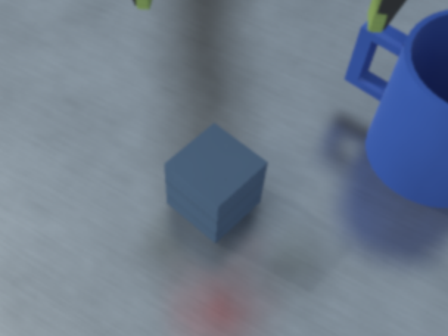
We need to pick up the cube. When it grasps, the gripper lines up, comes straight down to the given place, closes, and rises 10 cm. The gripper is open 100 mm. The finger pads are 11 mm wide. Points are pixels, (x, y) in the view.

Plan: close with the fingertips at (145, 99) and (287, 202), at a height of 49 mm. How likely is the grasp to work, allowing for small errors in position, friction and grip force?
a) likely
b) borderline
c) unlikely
c
